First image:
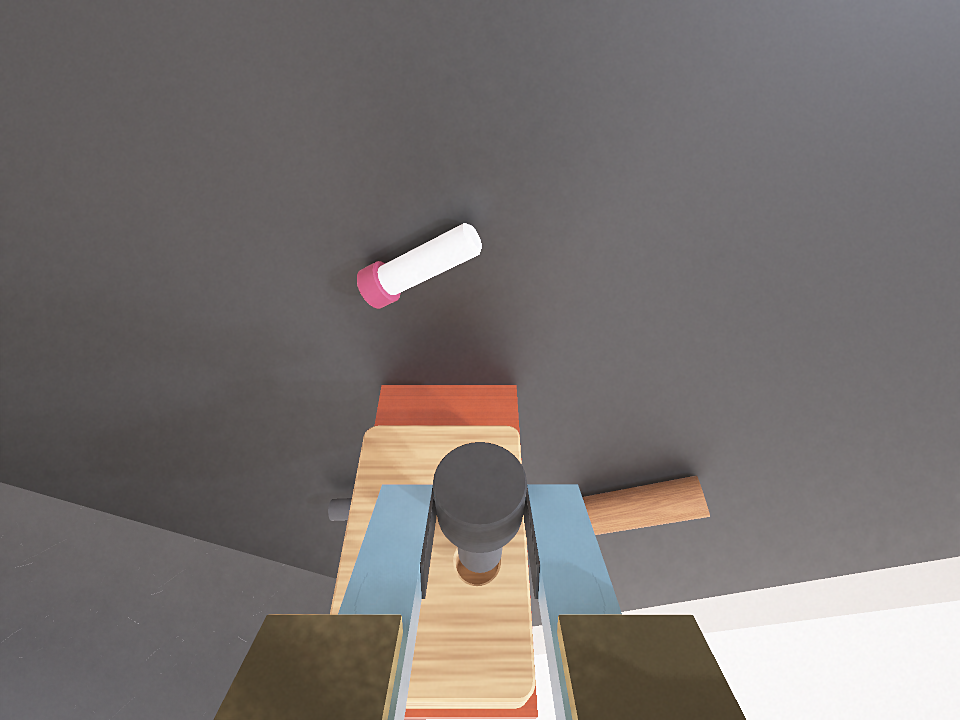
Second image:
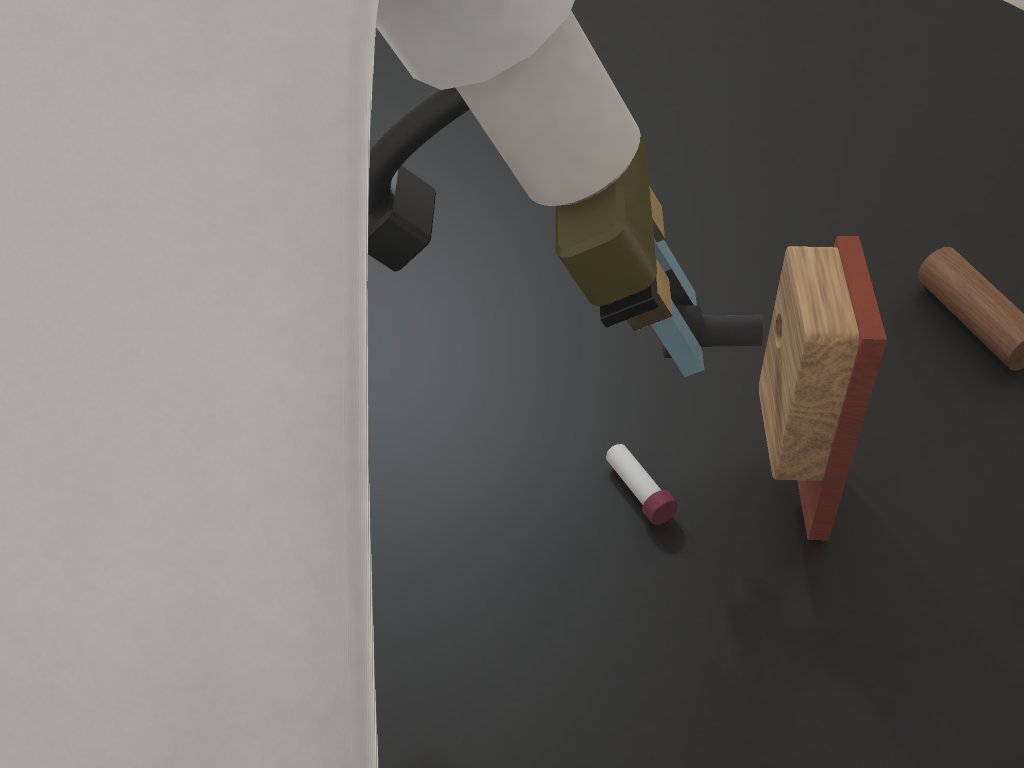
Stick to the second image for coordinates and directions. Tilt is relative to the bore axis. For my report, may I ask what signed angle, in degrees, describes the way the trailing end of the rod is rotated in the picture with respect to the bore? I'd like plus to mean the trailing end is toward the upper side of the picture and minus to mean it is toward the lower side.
-2°
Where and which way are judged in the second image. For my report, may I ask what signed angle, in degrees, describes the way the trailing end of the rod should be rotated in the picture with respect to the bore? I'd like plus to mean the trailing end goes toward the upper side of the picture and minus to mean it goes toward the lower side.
+2°
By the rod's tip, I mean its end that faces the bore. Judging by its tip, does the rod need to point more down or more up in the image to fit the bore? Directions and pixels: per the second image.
down
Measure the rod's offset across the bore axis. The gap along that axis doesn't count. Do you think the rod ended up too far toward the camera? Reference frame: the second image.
No
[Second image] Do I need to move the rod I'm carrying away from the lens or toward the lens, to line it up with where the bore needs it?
I need to move it toward the lens.
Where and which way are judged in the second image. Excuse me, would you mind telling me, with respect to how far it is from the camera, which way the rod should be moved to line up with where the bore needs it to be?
Nearer the camera
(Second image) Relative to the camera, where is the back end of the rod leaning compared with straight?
Away from the camera
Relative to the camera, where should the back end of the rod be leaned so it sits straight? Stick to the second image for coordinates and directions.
Toward the camera
